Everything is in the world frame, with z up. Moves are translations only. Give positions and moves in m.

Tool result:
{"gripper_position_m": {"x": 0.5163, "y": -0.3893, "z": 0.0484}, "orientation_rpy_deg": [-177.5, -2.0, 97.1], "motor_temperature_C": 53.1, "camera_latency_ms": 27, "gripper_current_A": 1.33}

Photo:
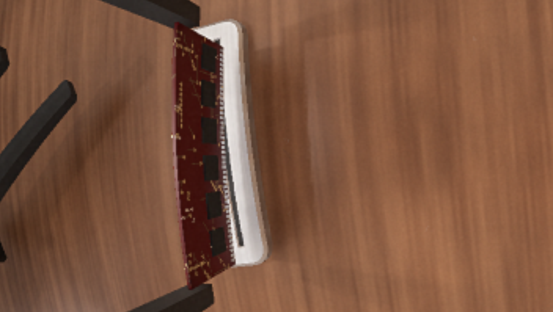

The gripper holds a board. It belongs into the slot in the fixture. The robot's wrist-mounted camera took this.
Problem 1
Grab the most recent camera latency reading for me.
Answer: 27 ms
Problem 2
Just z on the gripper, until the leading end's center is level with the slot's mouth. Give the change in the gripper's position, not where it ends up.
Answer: {"x": 0.0000, "y": 0.0000, "z": -0.0085}
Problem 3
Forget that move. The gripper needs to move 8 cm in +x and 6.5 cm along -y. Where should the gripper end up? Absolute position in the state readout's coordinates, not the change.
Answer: {"x": 0.5963, "y": -0.4543, "z": 0.0484}
